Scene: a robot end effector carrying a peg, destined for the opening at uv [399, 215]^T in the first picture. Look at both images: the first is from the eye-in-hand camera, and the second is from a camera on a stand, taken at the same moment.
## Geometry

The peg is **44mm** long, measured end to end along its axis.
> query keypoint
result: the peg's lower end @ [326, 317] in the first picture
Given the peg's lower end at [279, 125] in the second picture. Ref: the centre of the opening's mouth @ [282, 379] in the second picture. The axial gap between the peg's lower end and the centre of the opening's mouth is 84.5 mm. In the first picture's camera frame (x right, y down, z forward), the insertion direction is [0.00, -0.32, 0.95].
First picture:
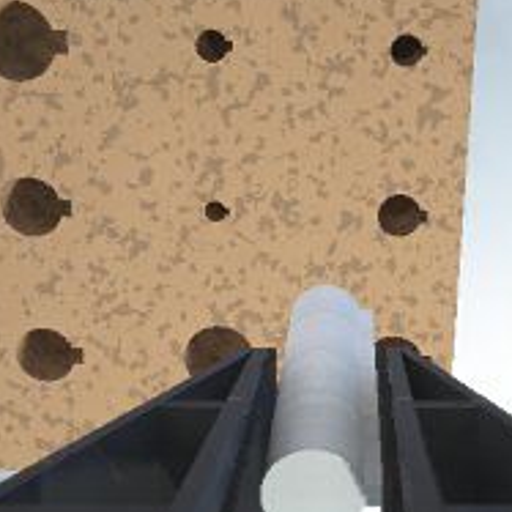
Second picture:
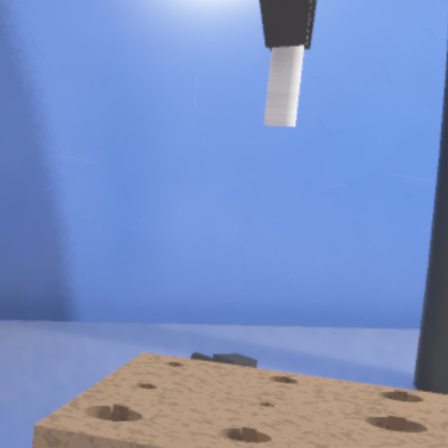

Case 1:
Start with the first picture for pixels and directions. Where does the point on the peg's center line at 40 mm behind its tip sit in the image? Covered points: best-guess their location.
[314, 474]
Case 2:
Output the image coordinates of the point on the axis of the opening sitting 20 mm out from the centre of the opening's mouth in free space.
[404, 241]
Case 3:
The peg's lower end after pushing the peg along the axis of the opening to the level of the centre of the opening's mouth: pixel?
[336, 178]
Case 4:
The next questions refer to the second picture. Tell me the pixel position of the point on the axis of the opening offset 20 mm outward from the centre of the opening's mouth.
[289, 321]
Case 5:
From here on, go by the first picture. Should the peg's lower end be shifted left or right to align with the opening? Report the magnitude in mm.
Right, 14 mm
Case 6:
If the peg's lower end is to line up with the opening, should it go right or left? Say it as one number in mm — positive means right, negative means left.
14
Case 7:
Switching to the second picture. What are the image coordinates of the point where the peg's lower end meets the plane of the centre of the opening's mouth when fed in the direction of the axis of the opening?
[250, 384]
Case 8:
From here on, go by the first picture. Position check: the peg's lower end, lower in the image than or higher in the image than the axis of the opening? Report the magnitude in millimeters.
Higher, 9 mm
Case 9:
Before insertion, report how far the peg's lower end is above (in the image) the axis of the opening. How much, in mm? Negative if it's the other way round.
9
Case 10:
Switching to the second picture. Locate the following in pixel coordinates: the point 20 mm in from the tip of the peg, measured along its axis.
[286, 61]
